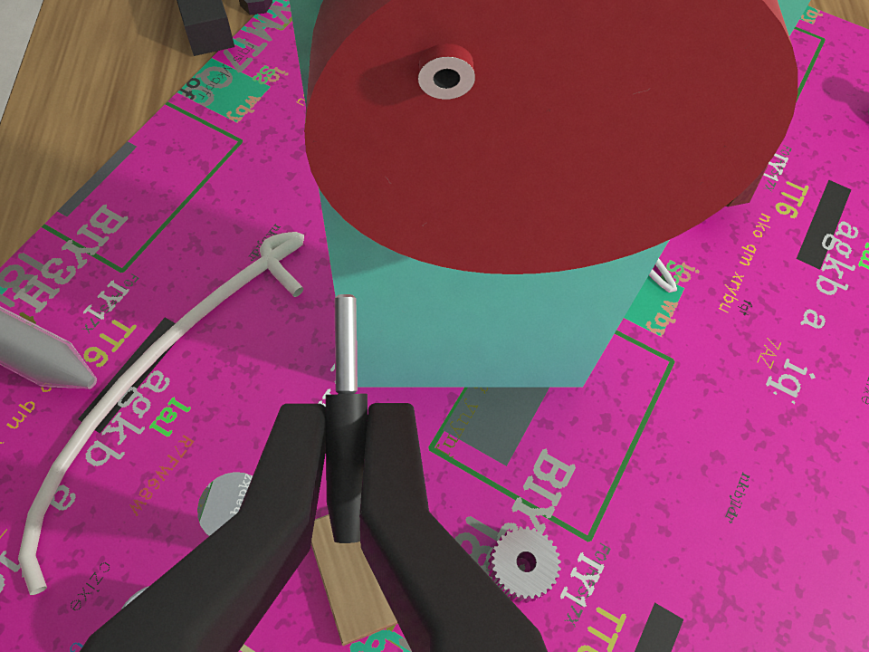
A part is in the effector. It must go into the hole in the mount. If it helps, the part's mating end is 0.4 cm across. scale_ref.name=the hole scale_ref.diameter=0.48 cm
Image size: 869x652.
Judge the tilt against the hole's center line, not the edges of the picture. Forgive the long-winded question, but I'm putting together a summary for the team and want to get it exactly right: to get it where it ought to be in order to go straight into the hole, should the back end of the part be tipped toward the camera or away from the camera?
Toward
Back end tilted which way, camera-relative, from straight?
Away from the camera.
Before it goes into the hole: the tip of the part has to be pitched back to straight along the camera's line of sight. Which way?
Away from the lens
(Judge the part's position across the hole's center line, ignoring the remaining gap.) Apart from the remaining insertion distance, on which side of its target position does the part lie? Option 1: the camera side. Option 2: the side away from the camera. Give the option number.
2
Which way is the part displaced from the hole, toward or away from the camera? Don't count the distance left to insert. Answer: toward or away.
away
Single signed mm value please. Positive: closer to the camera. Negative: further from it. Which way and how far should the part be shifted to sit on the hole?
23
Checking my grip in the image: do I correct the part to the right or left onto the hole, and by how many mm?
Right, 18 mm
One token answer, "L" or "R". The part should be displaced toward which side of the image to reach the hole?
R
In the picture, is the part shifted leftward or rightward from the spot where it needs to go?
It's shifted leftward.
